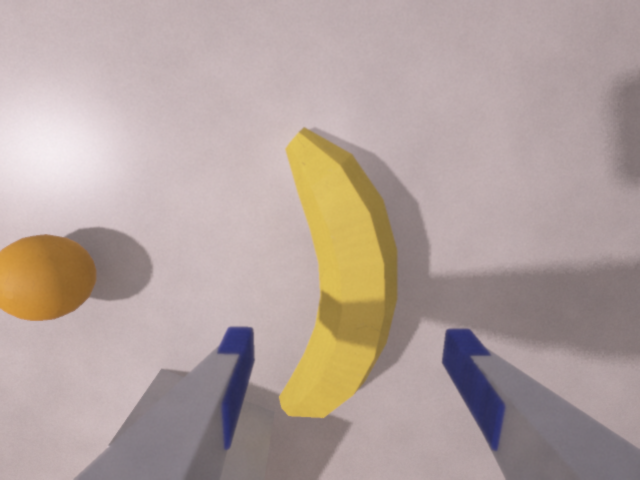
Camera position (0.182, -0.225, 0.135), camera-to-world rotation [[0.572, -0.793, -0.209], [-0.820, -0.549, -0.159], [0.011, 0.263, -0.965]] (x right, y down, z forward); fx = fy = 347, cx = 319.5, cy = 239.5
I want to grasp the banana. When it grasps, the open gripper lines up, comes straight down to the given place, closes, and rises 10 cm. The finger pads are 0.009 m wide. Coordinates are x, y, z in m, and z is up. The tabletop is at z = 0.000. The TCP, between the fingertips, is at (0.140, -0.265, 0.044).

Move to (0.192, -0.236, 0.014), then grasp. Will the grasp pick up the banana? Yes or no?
No
